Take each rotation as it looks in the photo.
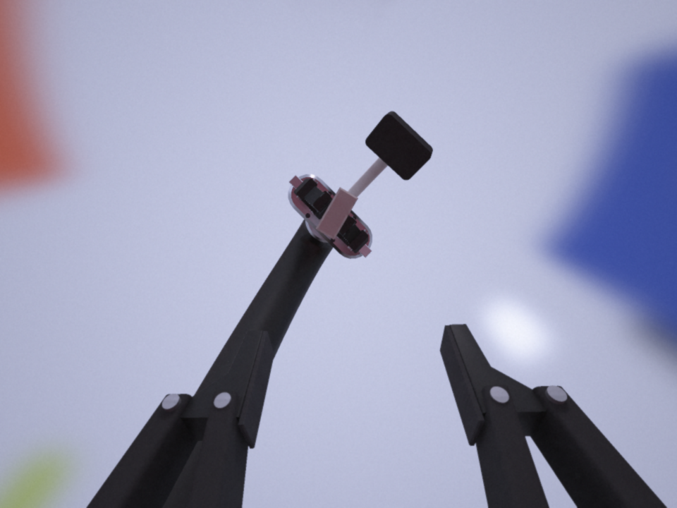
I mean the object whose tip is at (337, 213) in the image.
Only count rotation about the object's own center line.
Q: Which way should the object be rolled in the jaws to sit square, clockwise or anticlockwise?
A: Clockwise
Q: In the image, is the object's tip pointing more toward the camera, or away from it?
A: Toward
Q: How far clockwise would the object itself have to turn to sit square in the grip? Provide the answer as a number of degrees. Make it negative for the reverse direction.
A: 14
